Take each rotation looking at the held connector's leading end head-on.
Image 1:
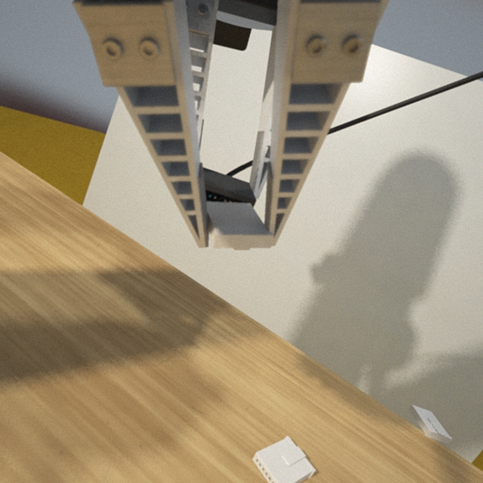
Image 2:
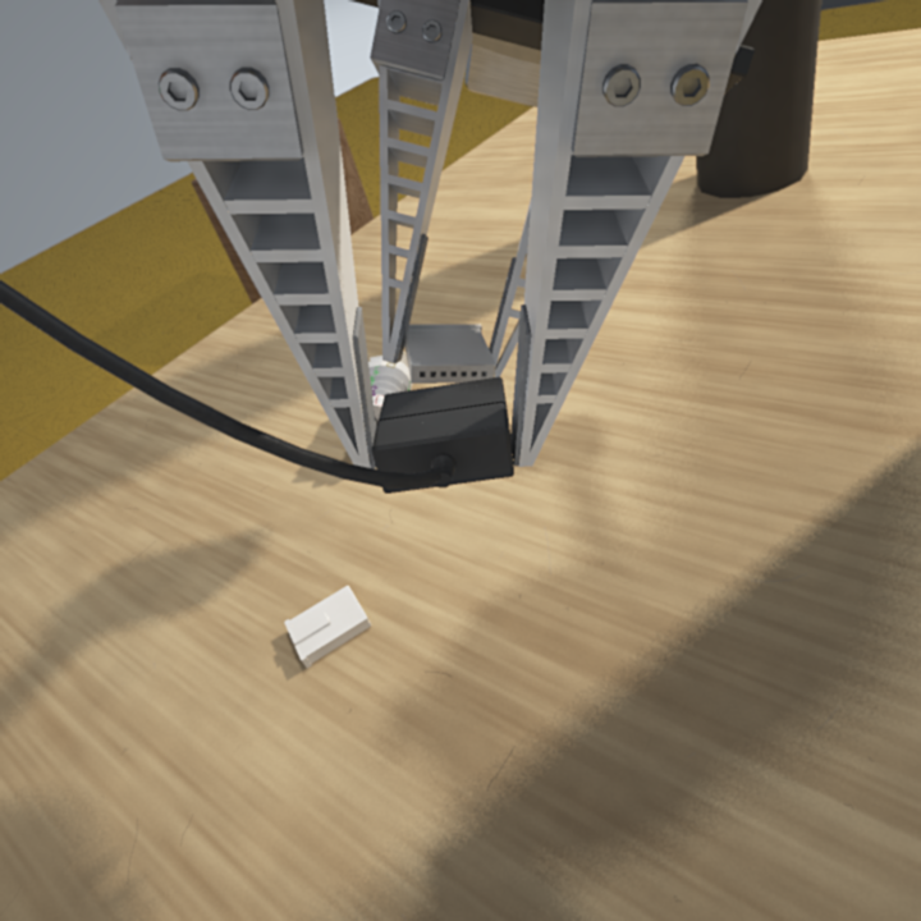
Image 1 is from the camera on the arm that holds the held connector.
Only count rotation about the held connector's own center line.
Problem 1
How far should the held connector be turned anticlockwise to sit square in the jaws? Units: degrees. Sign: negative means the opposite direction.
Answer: -10
